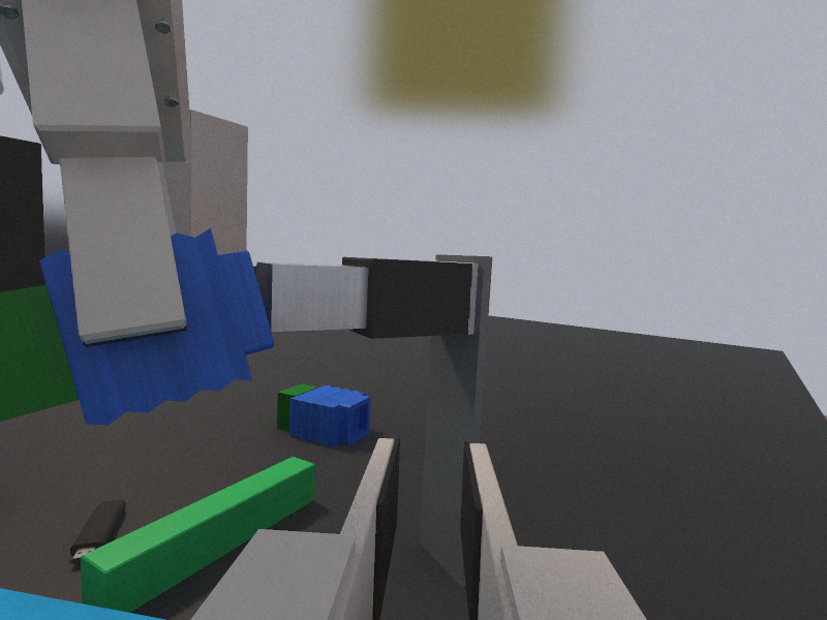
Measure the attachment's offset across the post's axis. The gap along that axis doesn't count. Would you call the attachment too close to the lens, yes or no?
Yes

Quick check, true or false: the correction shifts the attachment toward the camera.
False

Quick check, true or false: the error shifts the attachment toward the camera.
True

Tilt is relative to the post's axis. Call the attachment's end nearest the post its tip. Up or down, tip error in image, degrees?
Up 13°

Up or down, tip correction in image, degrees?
Down 13°

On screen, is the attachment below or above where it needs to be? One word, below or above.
below

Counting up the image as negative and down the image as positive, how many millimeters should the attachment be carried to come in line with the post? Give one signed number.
-3.0 mm
